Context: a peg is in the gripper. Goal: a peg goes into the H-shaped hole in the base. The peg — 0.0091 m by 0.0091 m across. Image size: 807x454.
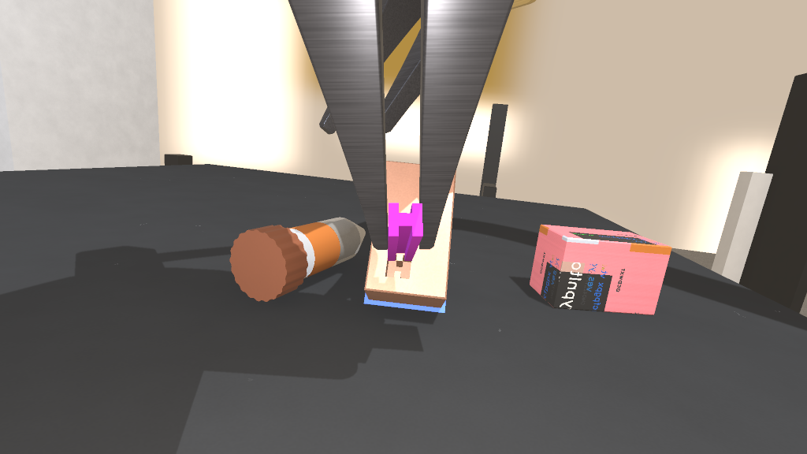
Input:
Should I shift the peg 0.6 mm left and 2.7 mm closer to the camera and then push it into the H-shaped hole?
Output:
Not yet. Swing the peg's rear end 2° left and 7° farther from the camera, pivoting on its tip. Turn it 7° clockwise, as seen from its rear end. Then make that move, and slide it straight in.
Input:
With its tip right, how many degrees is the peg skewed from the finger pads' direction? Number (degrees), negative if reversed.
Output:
-3
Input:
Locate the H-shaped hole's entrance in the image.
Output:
(398, 266)
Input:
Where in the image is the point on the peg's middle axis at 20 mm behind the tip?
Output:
(401, 237)
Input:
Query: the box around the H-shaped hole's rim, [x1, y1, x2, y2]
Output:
[385, 253, 411, 278]
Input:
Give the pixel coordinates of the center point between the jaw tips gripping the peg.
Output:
(403, 245)
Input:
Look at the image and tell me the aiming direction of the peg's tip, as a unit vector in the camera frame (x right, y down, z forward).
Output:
[-0.04, 0.21, 0.98]
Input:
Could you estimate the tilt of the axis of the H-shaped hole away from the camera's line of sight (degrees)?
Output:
15
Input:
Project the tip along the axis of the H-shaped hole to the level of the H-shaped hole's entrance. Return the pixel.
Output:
(400, 259)
